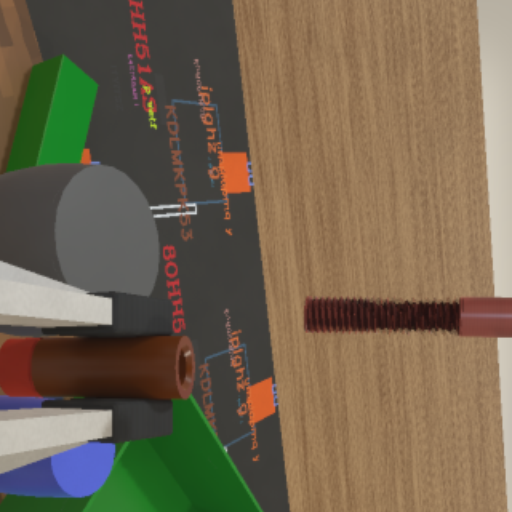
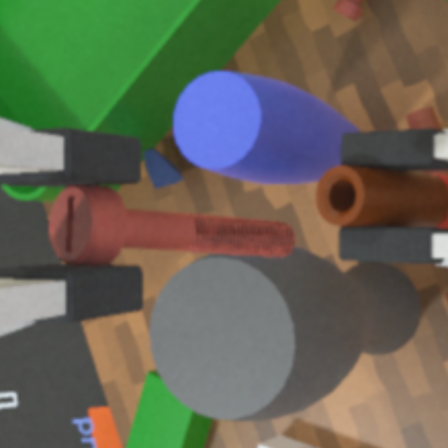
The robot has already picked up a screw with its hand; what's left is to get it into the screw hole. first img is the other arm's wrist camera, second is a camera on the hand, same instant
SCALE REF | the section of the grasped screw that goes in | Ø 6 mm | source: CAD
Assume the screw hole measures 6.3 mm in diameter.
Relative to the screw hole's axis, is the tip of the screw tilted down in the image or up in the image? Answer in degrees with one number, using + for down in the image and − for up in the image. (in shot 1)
-2.2
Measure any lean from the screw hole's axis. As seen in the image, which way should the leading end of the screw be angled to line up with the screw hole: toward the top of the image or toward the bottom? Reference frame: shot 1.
bottom
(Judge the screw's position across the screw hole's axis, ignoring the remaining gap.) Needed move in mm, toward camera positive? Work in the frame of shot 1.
-6 mm
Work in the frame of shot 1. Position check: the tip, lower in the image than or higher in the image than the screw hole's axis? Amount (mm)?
Higher, 8 mm
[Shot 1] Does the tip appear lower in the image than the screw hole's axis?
No
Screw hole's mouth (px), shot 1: [185, 367]
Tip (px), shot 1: [306, 314]
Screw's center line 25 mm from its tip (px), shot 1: [479, 317]
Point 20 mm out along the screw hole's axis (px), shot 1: [300, 367]
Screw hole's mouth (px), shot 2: [339, 195]
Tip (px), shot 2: [282, 239]
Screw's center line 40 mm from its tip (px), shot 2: [89, 225]
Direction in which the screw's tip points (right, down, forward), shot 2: [0.79, 0.05, 0.61]
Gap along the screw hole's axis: 22 mm
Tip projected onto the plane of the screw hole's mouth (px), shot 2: [365, 241]
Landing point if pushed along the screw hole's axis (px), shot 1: [174, 317]
